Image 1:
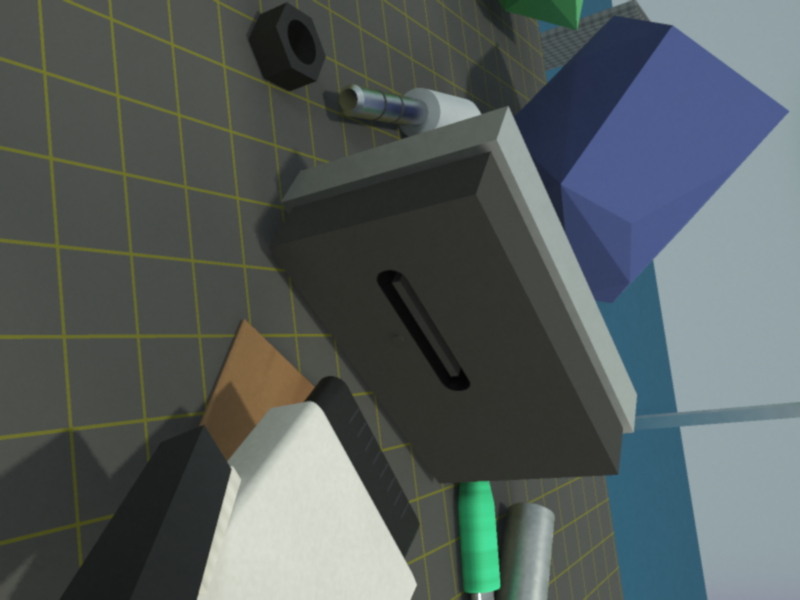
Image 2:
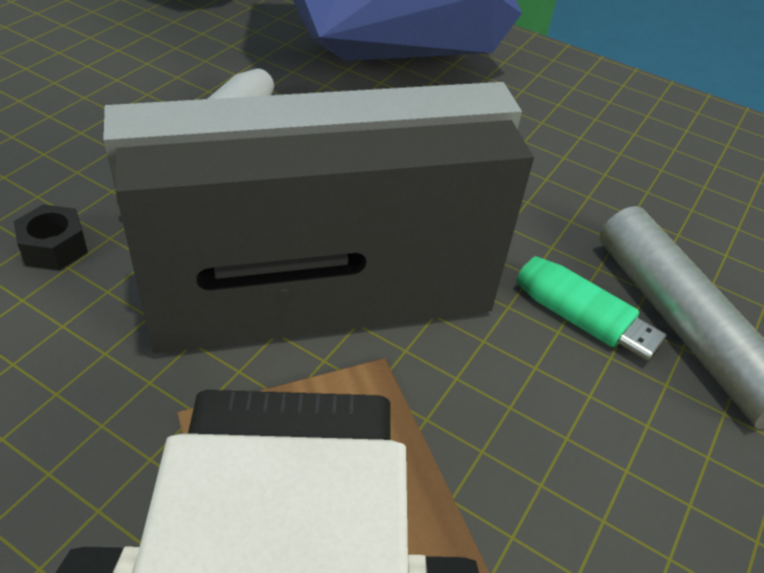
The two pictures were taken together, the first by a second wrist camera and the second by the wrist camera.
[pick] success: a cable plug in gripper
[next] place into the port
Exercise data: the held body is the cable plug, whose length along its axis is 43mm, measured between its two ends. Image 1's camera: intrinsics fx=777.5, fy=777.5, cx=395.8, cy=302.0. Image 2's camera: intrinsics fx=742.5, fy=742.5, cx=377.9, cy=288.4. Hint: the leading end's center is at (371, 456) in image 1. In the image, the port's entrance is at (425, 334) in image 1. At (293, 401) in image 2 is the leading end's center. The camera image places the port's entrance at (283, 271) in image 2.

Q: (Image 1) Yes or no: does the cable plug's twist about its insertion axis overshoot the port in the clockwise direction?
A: No
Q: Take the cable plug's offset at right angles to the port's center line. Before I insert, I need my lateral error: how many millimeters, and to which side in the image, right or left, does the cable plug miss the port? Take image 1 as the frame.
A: 1.6 mm, left
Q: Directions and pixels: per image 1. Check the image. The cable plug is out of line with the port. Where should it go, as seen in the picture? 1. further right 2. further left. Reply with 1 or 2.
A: 1
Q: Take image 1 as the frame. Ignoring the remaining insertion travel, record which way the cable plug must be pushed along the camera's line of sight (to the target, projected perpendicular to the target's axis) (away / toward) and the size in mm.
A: Away, 1.6 mm
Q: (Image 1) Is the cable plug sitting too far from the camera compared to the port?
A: No
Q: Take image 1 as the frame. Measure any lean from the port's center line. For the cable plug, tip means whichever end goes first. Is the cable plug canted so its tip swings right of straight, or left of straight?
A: Right
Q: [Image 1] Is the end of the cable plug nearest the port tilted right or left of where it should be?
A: right
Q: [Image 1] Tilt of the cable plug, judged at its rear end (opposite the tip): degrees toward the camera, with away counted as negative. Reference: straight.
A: 11°
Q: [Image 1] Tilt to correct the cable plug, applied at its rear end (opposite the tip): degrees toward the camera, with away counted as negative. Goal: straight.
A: -11°
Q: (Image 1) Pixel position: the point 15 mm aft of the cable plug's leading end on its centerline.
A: (329, 527)
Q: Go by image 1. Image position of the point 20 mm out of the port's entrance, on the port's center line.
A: (394, 422)
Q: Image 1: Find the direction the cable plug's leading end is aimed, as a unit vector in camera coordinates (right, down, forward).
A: [0.36, -0.49, 0.79]
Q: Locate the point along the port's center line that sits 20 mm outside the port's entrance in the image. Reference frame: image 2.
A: (300, 357)
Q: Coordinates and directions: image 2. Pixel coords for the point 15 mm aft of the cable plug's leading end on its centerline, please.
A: (284, 487)
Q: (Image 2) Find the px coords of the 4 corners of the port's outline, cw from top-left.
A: (195, 269), (366, 251), (364, 273), (198, 292)
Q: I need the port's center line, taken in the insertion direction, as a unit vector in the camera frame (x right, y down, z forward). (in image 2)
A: [-0.22, -0.72, 0.66]
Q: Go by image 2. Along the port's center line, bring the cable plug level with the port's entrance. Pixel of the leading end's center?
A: (270, 273)
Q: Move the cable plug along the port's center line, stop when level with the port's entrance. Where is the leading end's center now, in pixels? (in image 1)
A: (418, 325)
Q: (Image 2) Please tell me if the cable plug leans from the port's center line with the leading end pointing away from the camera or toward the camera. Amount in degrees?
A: away, 3°
